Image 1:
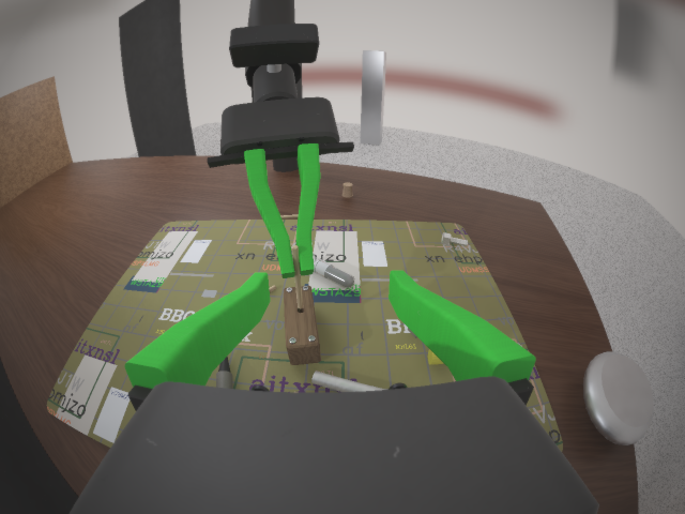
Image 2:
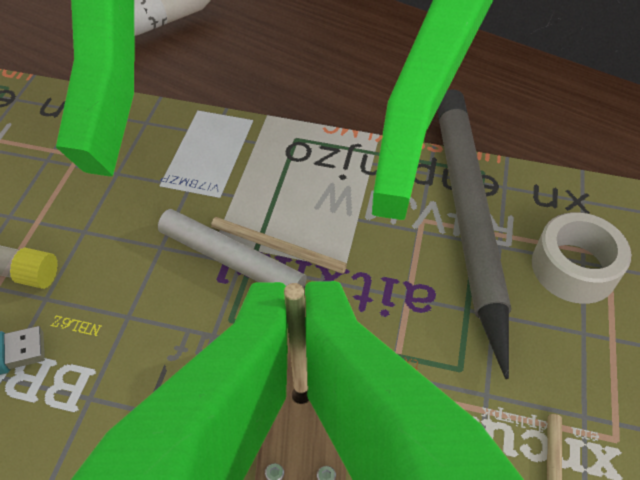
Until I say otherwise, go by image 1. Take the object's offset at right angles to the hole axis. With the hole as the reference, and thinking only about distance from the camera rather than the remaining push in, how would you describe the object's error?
Closer to the camera than the target

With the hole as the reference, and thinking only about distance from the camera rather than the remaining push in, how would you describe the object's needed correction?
Further from the camera

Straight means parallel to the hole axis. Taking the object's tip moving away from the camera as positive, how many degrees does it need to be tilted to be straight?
4°
